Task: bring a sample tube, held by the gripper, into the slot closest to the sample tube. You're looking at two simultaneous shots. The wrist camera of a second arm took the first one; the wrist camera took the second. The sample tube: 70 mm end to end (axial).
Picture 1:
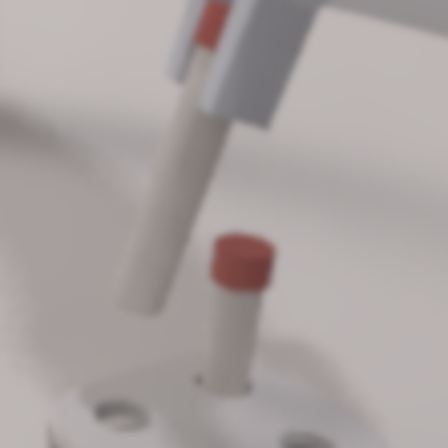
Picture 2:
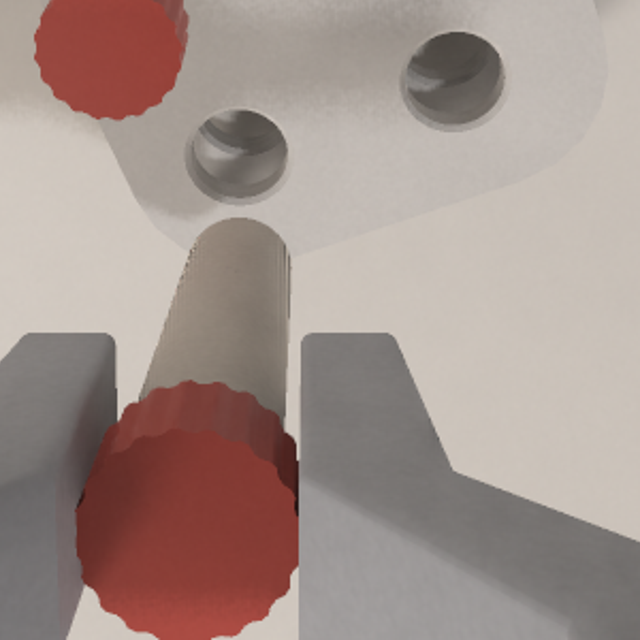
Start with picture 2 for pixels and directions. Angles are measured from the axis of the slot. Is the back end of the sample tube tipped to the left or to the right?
left

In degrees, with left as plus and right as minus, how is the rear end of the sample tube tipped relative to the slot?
+2°

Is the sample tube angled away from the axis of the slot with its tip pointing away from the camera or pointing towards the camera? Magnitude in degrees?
away, 14°

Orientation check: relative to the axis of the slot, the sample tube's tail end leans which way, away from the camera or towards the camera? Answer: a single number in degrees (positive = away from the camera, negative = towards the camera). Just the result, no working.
-14
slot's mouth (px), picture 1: [124, 414]
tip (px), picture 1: [135, 304]
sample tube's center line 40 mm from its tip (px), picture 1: [194, 142]
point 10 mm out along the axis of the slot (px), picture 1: [127, 379]
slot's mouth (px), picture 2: [239, 156]
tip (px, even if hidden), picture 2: [239, 266]
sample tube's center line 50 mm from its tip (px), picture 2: [209, 424]
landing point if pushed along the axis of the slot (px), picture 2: [249, 158]
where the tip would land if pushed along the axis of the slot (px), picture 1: [125, 417]

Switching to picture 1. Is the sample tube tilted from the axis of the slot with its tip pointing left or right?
left

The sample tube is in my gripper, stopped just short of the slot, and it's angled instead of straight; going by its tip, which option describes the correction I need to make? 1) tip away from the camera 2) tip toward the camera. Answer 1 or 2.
1

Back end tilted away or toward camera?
away
